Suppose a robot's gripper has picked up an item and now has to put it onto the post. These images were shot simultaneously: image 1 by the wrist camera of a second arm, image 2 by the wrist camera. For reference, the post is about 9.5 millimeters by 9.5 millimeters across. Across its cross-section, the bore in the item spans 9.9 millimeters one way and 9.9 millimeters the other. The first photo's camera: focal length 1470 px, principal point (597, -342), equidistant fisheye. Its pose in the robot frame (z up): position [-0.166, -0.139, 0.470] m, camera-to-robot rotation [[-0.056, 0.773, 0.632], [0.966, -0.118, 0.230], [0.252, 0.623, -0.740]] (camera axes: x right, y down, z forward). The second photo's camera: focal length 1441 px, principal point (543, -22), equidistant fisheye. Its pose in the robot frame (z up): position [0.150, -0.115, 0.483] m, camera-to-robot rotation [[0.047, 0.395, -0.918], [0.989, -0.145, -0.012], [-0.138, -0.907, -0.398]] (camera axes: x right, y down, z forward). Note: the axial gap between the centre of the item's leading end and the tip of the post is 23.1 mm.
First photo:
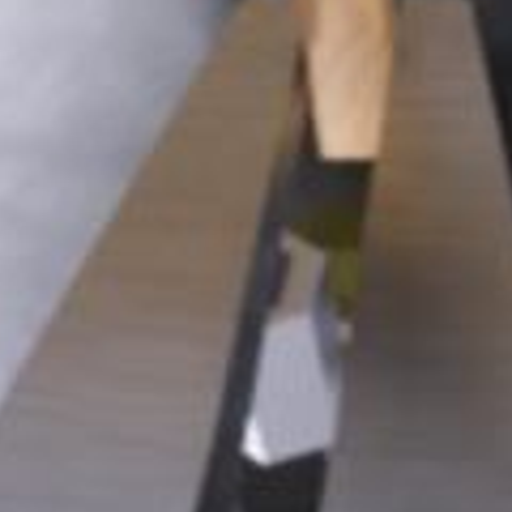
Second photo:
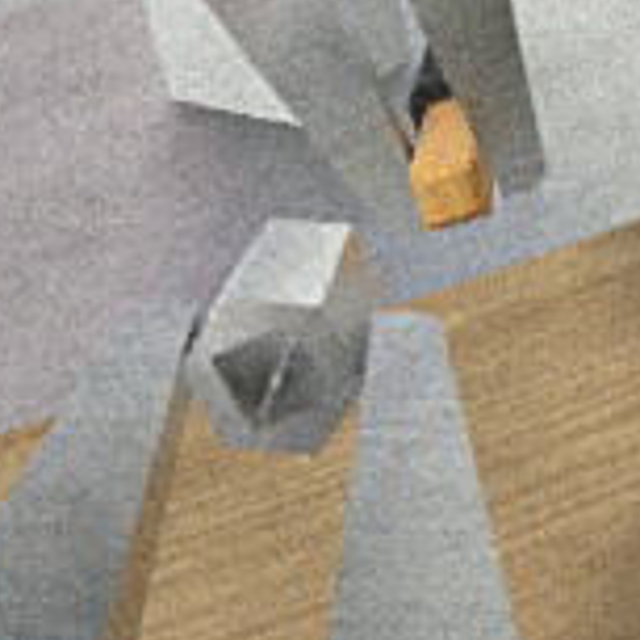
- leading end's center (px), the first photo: (248, 276)
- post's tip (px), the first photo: (365, 139)
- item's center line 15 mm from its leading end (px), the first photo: (266, 349)
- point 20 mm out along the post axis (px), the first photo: (382, 253)
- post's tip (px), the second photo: (450, 196)
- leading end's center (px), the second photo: (309, 287)
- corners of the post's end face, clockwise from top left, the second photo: (414, 179), (467, 162), (485, 214), (432, 230)
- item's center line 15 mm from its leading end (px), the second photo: (290, 333)
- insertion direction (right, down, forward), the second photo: [-0.01, -0.16, 0.99]
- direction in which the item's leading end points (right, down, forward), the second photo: [-0.01, -0.15, 0.99]
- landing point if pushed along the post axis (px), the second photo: (332, 227)
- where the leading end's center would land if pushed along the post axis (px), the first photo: (217, 147)

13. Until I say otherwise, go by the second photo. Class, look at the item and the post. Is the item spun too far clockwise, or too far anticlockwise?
anticlockwise

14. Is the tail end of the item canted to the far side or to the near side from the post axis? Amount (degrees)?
0.6 deg to the near side

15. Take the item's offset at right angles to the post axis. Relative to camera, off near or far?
Far

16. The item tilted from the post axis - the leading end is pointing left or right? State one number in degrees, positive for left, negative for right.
-0.5
